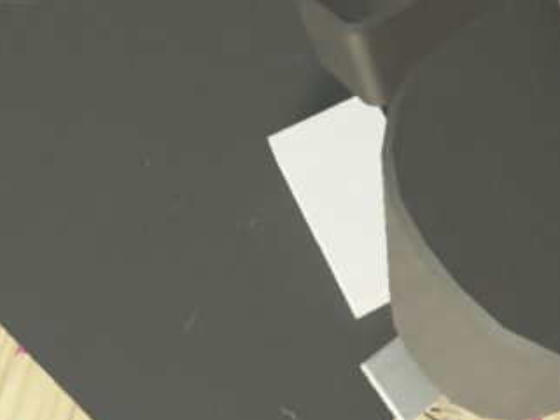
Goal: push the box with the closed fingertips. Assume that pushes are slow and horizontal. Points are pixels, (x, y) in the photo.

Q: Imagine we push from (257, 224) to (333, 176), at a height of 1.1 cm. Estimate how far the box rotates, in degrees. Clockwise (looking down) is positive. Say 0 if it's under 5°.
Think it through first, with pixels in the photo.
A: In the photo, it goes mostly right.
The center of mass is at (363, 201).
The push's line passes above the center of mass.
Pushing right, above the center of mass, turns it clockwise.
Answer: 24
